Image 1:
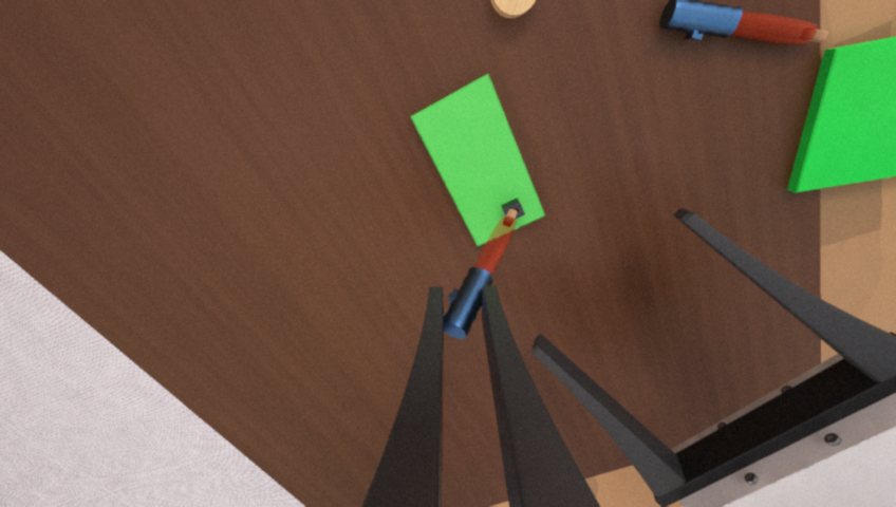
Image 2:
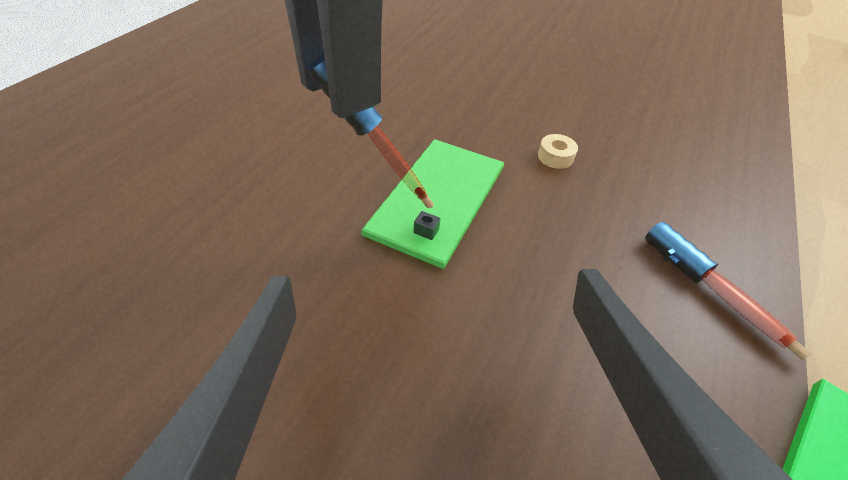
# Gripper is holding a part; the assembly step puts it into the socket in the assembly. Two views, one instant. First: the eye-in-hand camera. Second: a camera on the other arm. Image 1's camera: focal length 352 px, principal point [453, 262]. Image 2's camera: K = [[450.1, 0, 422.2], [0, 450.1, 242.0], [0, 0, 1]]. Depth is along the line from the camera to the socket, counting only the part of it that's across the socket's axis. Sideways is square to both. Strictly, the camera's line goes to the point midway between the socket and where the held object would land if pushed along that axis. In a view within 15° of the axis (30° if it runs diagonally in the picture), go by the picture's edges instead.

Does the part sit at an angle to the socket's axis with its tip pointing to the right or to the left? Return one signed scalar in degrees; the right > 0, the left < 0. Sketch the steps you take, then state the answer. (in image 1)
Tip at [513, 211]
50 mm back along its center line: [471, 293]
If it were straight, that would be at [537, 259]
The difference has a component of 77.4 px to the left
At about 2.76 px/mm, that's 77.4 / 2.76 = 28.0 mm
Its tail end leans asin(28.0 / 50) = 34° that way, so its tip points to the right
=> 34
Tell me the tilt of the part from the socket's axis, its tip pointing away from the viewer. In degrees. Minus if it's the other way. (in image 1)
-8
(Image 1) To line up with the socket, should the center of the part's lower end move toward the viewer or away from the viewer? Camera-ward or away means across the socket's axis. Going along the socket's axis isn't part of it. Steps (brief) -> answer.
Image 1: tip at [513, 211], socket at [514, 212]
Image 2: tip at [430, 205], socket at [427, 219]
Let g be the gap along the axis, d the offset away from image 1's camera, and s the offset to the right in image 1
s ≈ -0.2 mm
In image 1 it looks -0.5 mm out along the axis: 0.37 g + 0.93 d = -0.5
In image 2 it looks 5.5 mm out along the axis: 0.69 g - 0.68 d - 0.24 s = 5.5
Solving: g = 5.3 mm, d = -2.6 mm
=> away
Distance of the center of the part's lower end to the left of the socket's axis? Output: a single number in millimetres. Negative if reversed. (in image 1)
0.2
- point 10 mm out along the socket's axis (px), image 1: [517, 219]
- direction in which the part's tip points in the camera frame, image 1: [0.41, -0.71, 0.56]
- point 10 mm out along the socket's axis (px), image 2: [428, 201]
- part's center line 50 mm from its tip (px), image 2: [353, 104]
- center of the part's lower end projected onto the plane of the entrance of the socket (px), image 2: [429, 214]
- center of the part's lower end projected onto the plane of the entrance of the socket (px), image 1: [511, 208]
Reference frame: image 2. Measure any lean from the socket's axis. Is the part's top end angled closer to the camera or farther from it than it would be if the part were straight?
It's angled farther from the camera.
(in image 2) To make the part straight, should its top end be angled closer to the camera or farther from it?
It should be angled closer to the camera.
